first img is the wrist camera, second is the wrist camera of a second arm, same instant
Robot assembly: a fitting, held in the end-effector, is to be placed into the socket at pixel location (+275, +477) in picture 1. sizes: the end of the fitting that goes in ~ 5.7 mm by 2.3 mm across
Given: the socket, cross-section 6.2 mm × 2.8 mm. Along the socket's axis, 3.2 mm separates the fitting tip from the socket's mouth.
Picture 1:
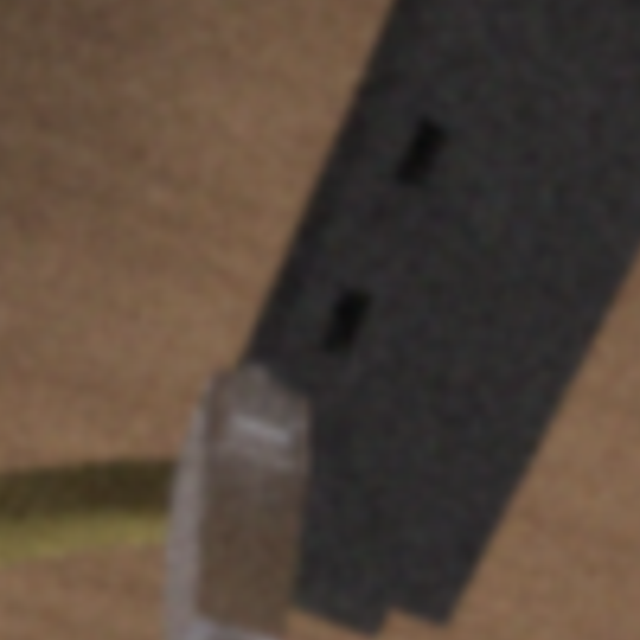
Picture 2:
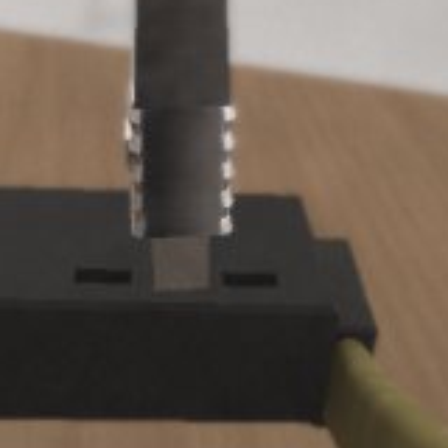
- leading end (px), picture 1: [246, 394]
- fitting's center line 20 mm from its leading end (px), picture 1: [238, 493]
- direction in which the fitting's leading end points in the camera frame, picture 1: [-0.06, -0.46, 0.89]
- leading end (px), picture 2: [180, 283]
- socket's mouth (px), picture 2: [250, 279]
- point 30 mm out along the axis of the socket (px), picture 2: [277, 24]
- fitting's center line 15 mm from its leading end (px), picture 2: [179, 155]
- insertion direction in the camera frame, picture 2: [-0.06, 0.90, 0.43]
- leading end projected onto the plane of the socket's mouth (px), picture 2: [178, 308]
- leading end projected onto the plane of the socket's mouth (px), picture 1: [248, 377]
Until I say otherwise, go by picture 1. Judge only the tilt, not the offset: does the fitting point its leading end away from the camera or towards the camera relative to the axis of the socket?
away
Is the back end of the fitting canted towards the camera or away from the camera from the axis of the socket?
towards
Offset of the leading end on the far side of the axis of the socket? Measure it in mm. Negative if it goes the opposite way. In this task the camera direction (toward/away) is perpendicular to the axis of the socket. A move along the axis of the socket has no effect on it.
-9.5
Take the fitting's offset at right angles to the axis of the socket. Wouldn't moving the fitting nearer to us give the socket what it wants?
No
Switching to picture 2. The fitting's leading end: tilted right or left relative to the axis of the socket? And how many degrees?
3.5° right
